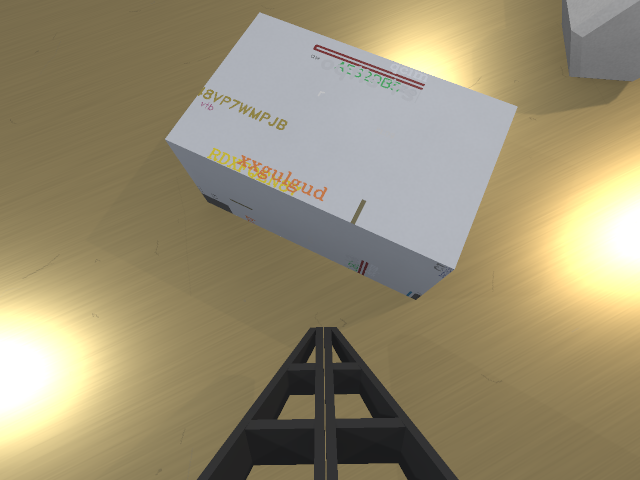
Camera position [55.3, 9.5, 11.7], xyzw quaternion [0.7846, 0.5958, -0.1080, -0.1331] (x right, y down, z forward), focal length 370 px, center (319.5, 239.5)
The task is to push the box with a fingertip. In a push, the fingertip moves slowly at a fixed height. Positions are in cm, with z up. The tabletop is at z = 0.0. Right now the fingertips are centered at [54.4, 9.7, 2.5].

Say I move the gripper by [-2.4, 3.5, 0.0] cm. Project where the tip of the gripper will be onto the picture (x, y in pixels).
[424, 212]

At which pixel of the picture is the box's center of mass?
[340, 161]

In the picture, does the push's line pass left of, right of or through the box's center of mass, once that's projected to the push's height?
Right of it

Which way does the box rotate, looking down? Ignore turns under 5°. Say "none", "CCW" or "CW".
CCW

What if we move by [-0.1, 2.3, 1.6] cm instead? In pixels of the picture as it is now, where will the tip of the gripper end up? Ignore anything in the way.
[427, 289]

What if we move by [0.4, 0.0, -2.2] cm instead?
[327, 353]
